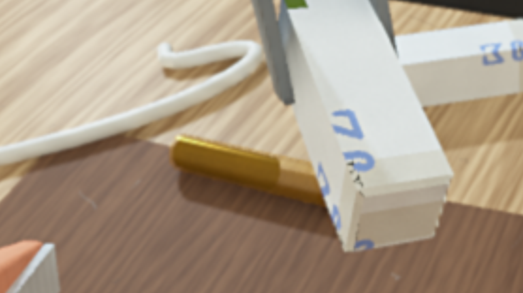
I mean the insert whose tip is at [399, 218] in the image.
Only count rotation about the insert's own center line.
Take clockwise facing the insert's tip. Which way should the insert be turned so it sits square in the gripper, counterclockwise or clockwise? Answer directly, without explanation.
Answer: Counterclockwise
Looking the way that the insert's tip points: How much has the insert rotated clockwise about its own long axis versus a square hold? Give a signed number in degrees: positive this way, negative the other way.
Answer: -10
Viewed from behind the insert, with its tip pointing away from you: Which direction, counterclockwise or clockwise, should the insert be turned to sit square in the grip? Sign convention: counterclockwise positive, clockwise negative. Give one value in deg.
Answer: -10
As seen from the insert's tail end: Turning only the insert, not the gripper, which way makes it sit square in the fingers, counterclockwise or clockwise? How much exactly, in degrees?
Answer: Clockwise, 10°
